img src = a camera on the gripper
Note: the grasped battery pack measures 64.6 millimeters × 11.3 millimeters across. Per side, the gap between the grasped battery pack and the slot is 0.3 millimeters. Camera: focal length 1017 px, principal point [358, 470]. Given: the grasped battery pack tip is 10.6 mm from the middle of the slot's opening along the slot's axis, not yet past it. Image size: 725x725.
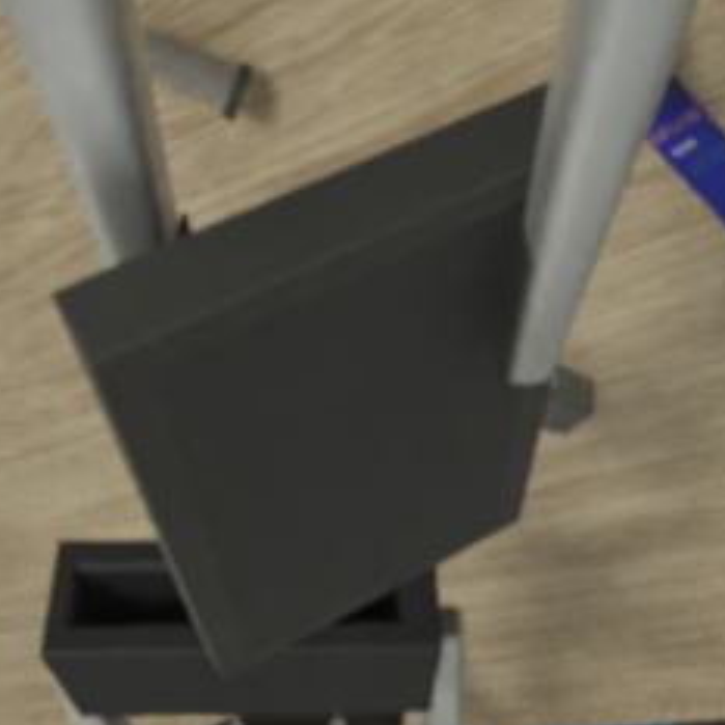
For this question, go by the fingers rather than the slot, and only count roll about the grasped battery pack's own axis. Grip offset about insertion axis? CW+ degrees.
-28.8°

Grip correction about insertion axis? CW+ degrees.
+28.8°

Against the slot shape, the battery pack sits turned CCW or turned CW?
CCW

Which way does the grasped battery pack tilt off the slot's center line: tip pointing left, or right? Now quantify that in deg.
right, 1.8 deg

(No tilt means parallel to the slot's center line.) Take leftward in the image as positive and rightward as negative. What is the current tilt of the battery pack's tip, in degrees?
-1.8°

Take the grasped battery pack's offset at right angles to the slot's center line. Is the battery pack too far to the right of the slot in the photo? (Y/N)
Y

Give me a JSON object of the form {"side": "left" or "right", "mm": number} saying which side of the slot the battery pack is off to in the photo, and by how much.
{"side": "right", "mm": 25}

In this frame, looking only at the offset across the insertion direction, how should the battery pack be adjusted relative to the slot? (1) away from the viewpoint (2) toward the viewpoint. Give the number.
1

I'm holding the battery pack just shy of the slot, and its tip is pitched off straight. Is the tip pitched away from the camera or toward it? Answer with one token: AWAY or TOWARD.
AWAY

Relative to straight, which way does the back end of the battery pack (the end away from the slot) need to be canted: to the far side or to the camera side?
Far side
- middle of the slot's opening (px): [237, 593]
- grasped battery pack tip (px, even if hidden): [362, 575]
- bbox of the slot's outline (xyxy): [71, 564, 400, 622]
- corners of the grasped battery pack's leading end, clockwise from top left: [201, 632], [486, 482], [515, 521], [225, 678]
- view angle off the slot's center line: 26.5 deg
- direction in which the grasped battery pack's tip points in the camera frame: [0.03, 0.51, 0.86]
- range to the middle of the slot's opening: 20.8 cm
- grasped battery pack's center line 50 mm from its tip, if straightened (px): [364, 425]
